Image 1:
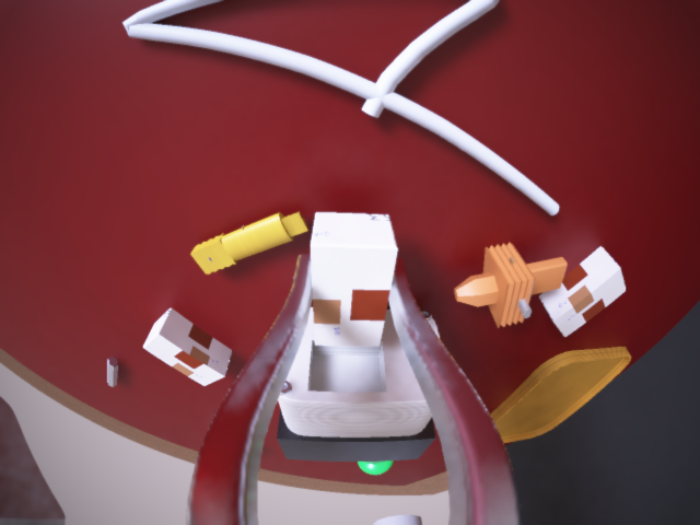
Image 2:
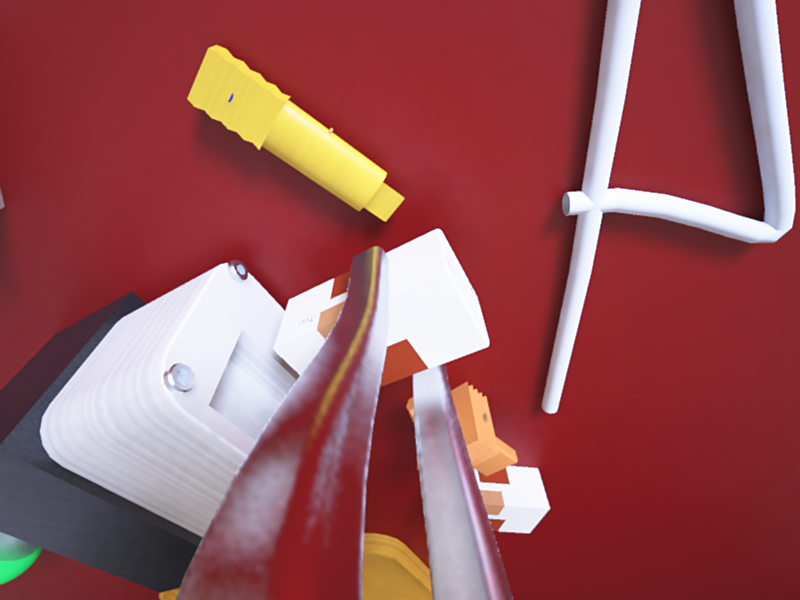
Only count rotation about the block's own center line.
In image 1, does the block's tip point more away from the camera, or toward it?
Away
